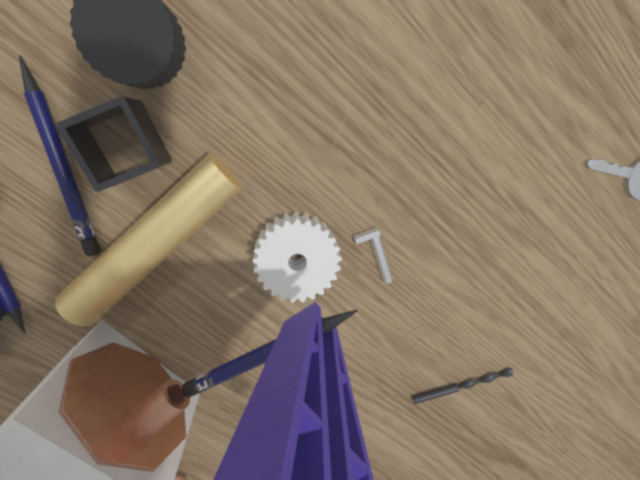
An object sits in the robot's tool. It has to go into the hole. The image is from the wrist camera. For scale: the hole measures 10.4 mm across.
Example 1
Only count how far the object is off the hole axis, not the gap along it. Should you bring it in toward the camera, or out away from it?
In toward the camera
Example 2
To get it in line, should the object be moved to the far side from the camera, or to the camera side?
To the camera side, 4 mm.
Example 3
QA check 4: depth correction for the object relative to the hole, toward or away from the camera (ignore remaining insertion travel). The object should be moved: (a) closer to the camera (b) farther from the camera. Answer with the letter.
a
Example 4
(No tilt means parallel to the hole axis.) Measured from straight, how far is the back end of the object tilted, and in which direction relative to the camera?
12.6°, toward the camera
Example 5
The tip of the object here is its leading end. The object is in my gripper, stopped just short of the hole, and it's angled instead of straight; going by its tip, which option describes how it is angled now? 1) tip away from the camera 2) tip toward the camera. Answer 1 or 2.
1
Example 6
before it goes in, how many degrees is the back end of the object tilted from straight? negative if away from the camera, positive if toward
+12.6°
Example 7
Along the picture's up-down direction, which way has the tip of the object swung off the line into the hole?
Upward
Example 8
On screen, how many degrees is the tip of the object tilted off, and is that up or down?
12.1°, up
